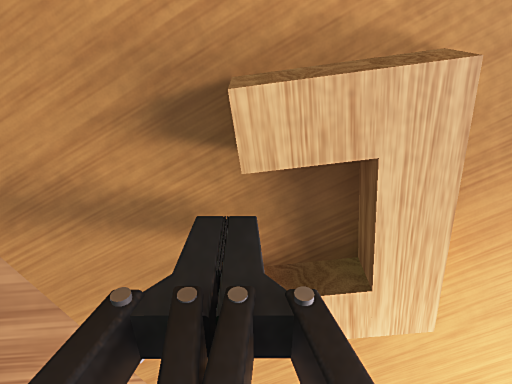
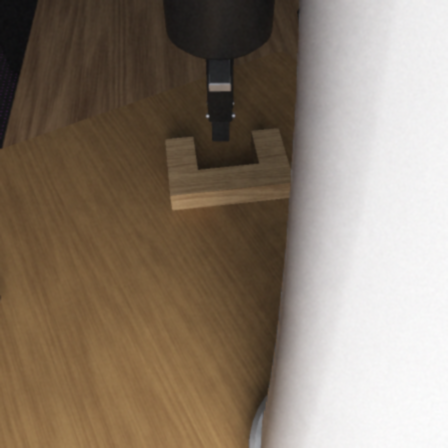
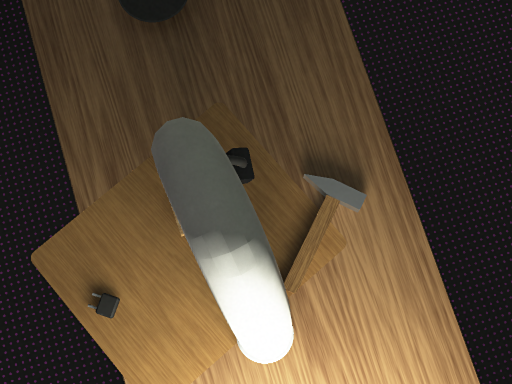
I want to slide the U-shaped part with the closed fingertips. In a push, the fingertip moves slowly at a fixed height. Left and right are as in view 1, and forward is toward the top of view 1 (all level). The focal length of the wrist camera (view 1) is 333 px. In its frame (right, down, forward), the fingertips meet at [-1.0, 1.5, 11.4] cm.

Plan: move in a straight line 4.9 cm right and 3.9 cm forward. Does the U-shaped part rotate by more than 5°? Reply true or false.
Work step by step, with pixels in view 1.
The push goes from [227, 234] to [392, 121].
In view 1, it goes mostly right.
The center of mass is at [361, 216].
The push's line passes above the center of mass.
Pushing right, above the center of mass, turns it clockwise.
Answer: true

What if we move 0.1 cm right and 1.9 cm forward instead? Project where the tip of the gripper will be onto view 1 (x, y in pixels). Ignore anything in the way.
[229, 184]
